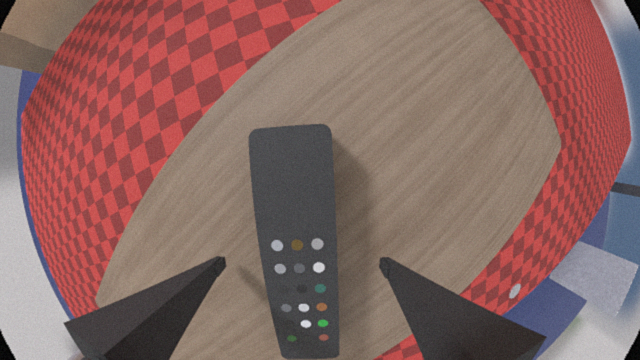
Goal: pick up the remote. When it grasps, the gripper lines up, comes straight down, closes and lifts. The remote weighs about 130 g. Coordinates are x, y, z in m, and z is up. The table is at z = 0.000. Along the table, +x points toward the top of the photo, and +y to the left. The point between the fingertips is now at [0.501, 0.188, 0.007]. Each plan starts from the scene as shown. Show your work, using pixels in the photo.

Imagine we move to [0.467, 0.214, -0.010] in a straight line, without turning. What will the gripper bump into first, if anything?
Path of the gripper's tip: [300, 265] to [272, 290]
Height above the table: 0.007 m to -0.010 m
After 0.019 m, a finger hits the table at [361, 271].
Answer: The table

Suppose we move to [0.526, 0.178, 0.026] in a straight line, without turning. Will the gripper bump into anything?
Path of the gripper's tip: [300, 265] to [317, 241]
Height above the table: 0.007 m to 0.026 m
Nothing is in the way.
Answer: No
